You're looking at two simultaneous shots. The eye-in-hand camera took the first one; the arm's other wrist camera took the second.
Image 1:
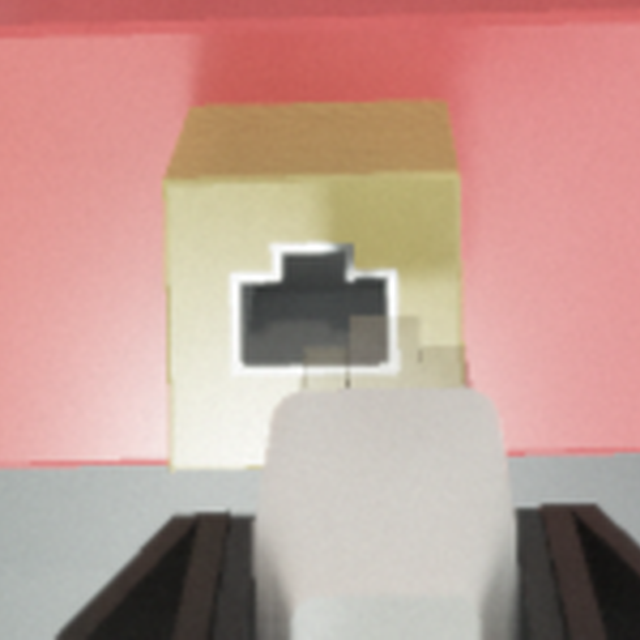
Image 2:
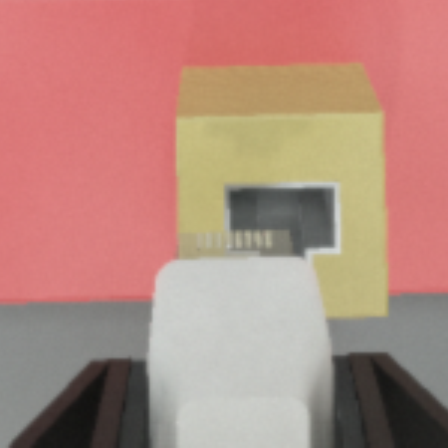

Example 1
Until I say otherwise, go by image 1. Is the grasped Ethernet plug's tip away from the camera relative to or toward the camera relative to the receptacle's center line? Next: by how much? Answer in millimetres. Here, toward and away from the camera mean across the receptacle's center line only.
0.0 mm
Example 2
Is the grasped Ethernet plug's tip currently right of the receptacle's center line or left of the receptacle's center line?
Right
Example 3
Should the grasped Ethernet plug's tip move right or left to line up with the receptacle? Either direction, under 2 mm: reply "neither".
Left
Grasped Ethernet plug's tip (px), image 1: (386, 391)
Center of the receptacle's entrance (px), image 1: (314, 323)
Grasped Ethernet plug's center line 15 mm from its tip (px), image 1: (386, 501)
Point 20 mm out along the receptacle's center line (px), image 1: (305, 447)
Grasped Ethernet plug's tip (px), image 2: (233, 262)
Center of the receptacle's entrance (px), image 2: (282, 218)
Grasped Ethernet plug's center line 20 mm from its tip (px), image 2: (239, 367)
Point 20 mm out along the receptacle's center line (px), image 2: (292, 304)
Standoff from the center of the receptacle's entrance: 11.5 mm
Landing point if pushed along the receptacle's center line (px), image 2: (233, 217)
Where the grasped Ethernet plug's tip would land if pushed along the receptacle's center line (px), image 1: (384, 324)
